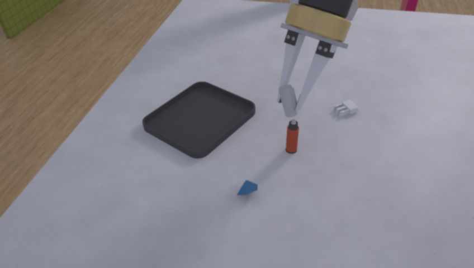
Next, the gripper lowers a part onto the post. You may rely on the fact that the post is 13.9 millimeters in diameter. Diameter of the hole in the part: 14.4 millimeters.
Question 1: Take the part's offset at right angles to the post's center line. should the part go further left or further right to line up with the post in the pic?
further right
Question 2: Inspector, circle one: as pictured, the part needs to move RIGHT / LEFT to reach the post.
Right
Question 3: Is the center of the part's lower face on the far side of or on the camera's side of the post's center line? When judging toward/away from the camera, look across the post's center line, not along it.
far side
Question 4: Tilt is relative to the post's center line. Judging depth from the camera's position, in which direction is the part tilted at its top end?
Away from the camera's position
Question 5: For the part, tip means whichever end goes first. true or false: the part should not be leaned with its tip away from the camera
false
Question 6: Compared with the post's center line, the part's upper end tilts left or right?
left
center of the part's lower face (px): [291, 114]
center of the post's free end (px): [293, 119]
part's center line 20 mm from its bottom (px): [288, 101]
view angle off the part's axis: 64°
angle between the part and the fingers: 34°
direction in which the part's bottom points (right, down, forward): [0.28, 0.85, 0.44]
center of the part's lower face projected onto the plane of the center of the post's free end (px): [291, 117]
